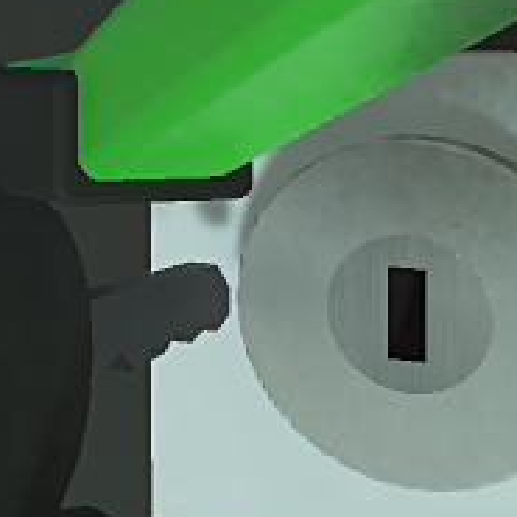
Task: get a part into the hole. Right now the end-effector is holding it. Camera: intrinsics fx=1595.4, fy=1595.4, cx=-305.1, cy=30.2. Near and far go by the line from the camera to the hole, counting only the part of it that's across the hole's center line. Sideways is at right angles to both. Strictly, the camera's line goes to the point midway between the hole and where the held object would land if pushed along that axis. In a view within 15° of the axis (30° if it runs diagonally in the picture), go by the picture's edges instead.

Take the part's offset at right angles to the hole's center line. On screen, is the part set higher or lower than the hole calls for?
higher
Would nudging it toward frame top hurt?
Yes
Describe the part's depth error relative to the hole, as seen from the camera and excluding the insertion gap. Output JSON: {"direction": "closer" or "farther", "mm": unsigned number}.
{"direction": "farther", "mm": 12.8}
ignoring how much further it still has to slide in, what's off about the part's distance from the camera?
it's too far
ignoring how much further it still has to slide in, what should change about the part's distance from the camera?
make it closer
